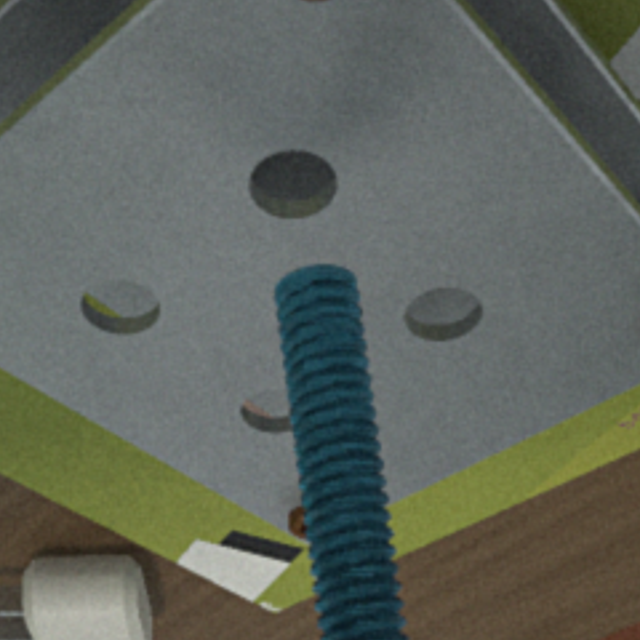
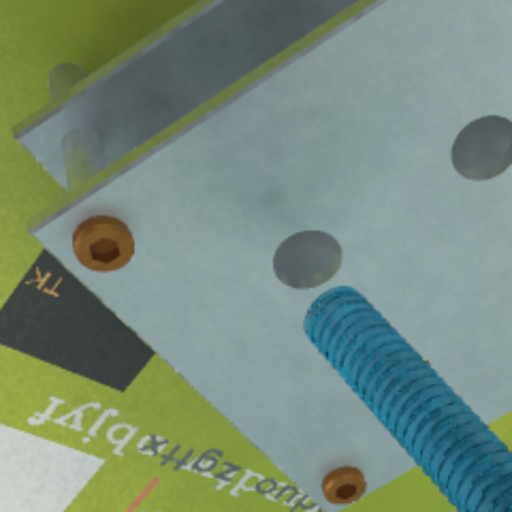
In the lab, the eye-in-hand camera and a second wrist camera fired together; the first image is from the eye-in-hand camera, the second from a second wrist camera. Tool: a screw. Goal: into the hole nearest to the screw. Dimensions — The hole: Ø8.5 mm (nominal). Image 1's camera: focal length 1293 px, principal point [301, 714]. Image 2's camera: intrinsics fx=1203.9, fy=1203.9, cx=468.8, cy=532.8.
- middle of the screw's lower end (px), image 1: [315, 284]
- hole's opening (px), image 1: [293, 185]
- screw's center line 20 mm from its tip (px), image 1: [343, 492]
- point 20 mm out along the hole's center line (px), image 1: [299, 354]
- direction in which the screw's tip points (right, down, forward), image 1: [-0.12, -0.98, 0.16]
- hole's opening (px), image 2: [307, 260]
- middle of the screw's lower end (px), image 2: [333, 314]
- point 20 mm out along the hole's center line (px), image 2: [350, 371]
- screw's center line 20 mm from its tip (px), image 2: [428, 419]
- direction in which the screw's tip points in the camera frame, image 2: [-0.55, -0.63, 0.54]
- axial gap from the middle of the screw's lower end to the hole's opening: 12.4 mm
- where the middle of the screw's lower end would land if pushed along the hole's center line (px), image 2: [307, 248]
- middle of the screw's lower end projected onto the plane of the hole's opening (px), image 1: [310, 182]

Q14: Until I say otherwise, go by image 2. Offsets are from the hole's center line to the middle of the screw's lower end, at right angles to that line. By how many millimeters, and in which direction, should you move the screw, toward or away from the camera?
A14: 1.6 mm away from the camera

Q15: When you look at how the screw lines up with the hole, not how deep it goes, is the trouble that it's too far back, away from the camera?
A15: No

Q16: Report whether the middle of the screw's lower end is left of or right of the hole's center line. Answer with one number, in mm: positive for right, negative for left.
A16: 0.5

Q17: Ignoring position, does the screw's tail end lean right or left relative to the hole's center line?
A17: right

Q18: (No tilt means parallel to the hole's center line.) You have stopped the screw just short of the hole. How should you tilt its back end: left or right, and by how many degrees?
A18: Left, 15°

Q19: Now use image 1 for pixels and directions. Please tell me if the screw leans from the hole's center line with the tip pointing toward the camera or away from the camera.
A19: toward

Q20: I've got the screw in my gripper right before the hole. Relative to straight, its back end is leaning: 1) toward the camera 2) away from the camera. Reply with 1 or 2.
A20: 2
